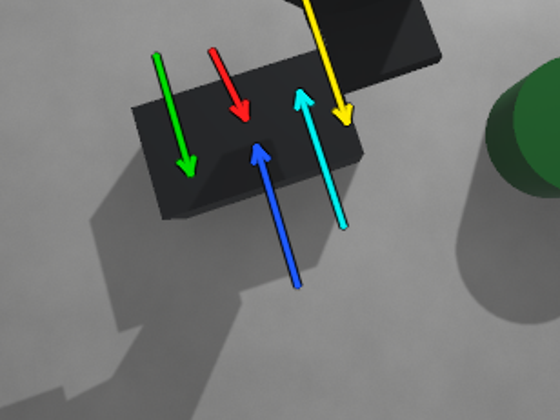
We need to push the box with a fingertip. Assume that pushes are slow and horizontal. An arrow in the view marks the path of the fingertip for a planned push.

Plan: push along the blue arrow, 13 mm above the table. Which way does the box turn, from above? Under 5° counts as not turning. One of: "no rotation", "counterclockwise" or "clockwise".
no rotation
